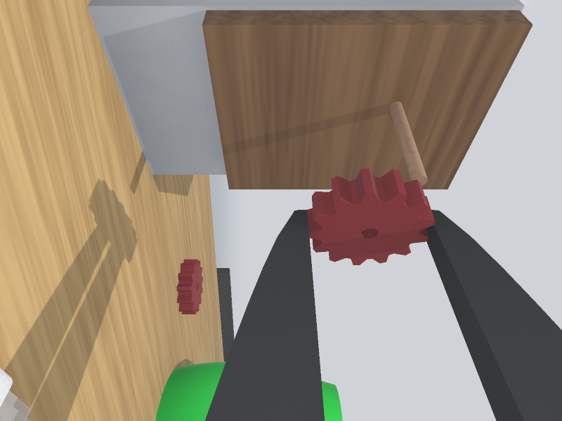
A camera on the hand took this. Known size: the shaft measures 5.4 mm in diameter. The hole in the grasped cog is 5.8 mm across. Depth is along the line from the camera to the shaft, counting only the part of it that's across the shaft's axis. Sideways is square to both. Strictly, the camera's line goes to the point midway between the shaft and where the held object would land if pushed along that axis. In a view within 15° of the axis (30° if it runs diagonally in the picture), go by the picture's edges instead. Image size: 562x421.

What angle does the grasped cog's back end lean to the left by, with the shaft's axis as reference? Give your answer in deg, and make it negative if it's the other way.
0

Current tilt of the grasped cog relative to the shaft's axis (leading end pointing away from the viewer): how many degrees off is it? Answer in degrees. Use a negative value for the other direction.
0
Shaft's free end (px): [419, 181]
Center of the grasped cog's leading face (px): [365, 209]
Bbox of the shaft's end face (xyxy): [412, 176, 427, 186]
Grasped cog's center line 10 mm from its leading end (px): [369, 233]
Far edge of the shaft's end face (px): [420, 186]
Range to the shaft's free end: 14.3 cm
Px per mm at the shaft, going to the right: 3.0
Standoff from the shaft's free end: 10.3 mm
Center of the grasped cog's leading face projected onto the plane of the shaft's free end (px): [361, 187]
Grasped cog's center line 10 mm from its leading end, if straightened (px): [369, 233]
